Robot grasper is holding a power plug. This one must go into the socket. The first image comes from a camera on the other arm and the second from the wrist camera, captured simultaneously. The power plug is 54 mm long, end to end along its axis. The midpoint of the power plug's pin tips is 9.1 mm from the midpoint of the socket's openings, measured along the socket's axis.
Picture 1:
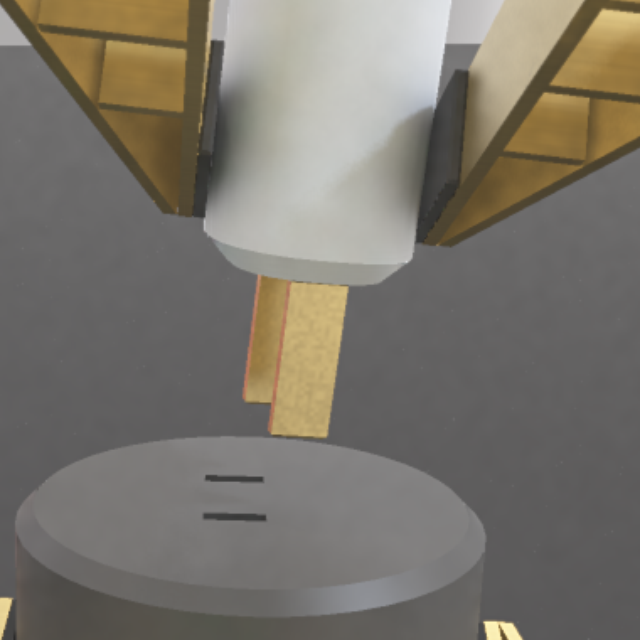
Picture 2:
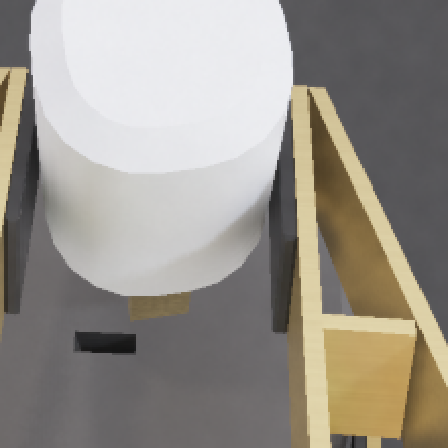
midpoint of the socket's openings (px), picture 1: x=234, y=497
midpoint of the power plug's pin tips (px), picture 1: x=282, y=419
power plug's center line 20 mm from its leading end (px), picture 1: x=305, y=245
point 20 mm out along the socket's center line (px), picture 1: x=240, y=327
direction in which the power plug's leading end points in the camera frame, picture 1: [-0.12, 0.96, 0.25]
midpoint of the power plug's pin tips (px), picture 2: x=149, y=254
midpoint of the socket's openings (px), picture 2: x=109, y=287
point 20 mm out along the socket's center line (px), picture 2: x=92, y=225
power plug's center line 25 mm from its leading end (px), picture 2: x=153, y=166
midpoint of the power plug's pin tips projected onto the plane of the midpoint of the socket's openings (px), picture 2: x=154, y=281
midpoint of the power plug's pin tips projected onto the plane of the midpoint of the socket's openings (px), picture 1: x=279, y=495
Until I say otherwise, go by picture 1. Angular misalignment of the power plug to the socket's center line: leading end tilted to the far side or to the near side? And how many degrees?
1° to the near side
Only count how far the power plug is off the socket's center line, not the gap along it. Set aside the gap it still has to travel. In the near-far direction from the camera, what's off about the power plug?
It's too far from the camera.
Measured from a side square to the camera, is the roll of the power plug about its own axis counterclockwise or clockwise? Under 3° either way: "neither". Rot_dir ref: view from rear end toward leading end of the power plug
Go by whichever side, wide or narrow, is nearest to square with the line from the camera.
counterclockwise
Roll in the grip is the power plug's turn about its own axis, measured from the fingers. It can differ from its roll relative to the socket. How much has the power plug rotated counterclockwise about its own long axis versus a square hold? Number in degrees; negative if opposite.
12
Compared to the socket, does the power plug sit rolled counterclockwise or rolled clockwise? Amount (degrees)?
12° counterclockwise
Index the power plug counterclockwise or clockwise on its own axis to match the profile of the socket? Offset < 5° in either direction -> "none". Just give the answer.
clockwise
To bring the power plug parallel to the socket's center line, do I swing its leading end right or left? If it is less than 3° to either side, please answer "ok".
right
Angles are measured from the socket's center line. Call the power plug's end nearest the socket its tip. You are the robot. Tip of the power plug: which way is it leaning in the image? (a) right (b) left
b
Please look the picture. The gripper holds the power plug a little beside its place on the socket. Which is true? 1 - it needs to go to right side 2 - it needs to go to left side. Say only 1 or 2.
2
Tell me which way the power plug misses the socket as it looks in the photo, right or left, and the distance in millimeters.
Right, 5.2 millimeters
